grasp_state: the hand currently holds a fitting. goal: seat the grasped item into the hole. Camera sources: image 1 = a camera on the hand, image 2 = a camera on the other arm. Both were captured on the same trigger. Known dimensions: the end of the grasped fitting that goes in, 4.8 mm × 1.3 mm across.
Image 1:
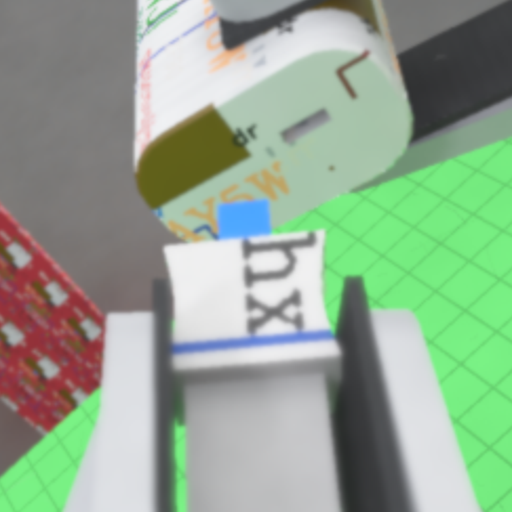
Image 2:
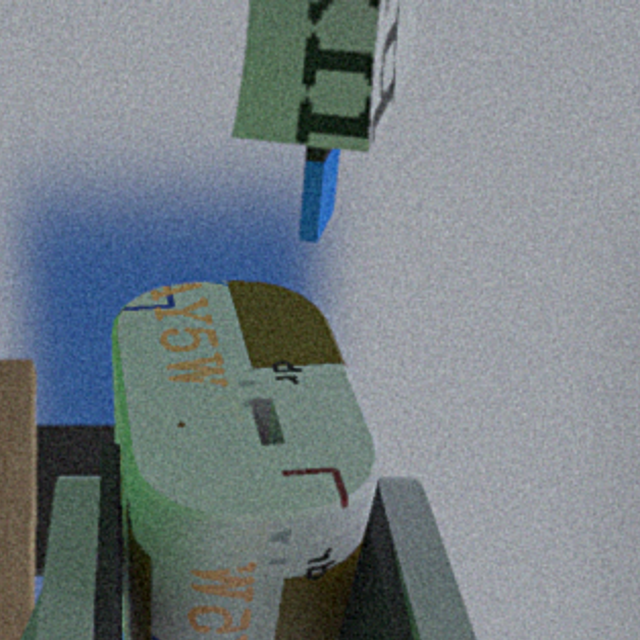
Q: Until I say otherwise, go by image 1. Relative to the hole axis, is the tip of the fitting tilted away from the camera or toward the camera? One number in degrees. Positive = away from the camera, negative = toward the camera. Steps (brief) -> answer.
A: Tip at (243, 206)
30 mm back along its center line: (260, 475)
If it were straight, that would be at (265, 465)
The difference has a component of 10.5 px away from the camera
At about 7.3 px/mm, that's 10.5 / 7.3 = 1.4 mm
Its tail end leans asin(1.4 / 30) = 3° that way, so its tip points toward the camera
Answer: -3
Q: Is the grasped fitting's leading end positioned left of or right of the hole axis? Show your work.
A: Tip at (243, 206), hole at (305, 126)
Gap along the axis ≈ 11.6 mm
Pushed straight in, it lands at (236, 132)
Its miss has a component of 68.8 px left
Scale that way ≈ 9.86 px/mm
Offset = 68.8 / 9.86 = 7.0 mm
Answer: Left
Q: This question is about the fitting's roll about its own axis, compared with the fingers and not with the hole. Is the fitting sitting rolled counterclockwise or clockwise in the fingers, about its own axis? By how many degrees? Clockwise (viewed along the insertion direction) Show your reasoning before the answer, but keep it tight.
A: Across its tip, its midline runs from (218, 209) to (268, 204)
Square in the fingers, that would run from (218, 206) to (268, 206)
So it's rolled about 8° counterclockwise
Answer: Counterclockwise, 8 degrees
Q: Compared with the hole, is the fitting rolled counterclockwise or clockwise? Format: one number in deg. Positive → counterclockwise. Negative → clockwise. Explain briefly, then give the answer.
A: Across its tip, its midline runs from (218, 209) to (268, 204)
Matched to the hole, that would run from (222, 217) to (264, 195)
So it's rolled about 27° clockwise
Answer: -27
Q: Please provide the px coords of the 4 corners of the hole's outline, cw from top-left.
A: (278, 132), (324, 107), (332, 119), (287, 144)
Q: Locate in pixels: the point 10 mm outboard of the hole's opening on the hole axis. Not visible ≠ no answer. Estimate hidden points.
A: (315, 189)
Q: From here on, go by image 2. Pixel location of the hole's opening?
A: (266, 421)
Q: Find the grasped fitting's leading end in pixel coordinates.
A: (316, 226)
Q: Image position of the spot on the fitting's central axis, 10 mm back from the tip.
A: (331, 68)
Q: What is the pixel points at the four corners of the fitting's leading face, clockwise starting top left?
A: (315, 209), (333, 212), (317, 244), (298, 241)
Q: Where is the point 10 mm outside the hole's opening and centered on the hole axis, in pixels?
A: (281, 300)
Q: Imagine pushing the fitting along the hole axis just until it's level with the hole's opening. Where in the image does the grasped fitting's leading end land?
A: (296, 368)
